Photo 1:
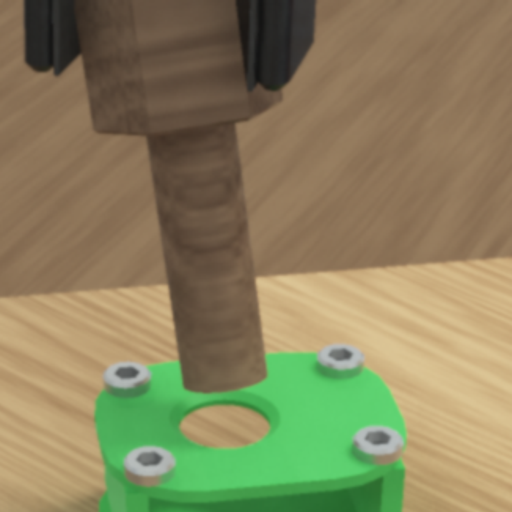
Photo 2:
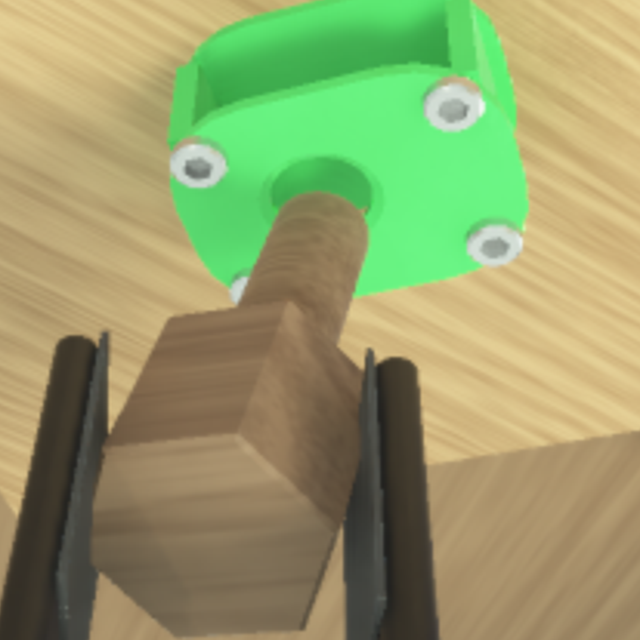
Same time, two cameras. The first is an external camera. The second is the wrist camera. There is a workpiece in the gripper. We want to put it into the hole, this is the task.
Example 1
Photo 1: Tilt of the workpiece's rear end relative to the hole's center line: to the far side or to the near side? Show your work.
If it were straight, the workpiece would be seen about 59° from end-on
It's seen about 74° from end-on
Its rear end leans 74 - 59 = 15° to the far side, so its tip points to the near side
Answer: far side

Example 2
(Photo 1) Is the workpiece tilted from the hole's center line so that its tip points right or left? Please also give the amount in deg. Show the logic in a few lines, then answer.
Tip at x=225, y=380
30 mm back along its center line: x=194, y=156
If it were straight, that would be at x=227, y=172
The difference has a component of 33.4 px left
At about 7.87 px/mm, that's 33.4 / 7.87 = 4.2 mm
Its rear end leans asin(4.2 / 30) = 8° that way, so its tip points right
Answer: right, 8°

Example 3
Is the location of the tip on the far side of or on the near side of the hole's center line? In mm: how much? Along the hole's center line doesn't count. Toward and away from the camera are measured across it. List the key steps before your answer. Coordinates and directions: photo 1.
Photo 1: tip at x=225, y=380, hole at x=224, y=418
Photo 2: tip at x=321, y=235, hole at x=321, y=201
Let g be the gap along the axis, d the offset away from photo 1's camera, and s the offset to the right in photo 1
s ≈ 0.0 mm
In photo 1 it looks 5.1 mm out along the axis: 0.85 g + 0.53 d = 5.1
In photo 2 it looks 4.0 mm out along the axis: 0.66 g - 0.75 d - 0.09 s = 4.0
Solving: g = 6.0 mm, d = 0.0 mm
Answer: 0.0 mm
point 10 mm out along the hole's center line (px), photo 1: x=225, y=354
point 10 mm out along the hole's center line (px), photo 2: x=320, y=257
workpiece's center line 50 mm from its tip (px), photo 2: x=224, y=489
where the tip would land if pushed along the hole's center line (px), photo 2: x=321, y=201
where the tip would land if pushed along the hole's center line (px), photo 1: x=224, y=418

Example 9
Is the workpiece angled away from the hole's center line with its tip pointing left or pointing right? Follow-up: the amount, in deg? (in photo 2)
right, 10°

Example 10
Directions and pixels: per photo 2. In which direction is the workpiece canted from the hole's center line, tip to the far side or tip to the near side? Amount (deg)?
far side, 14°
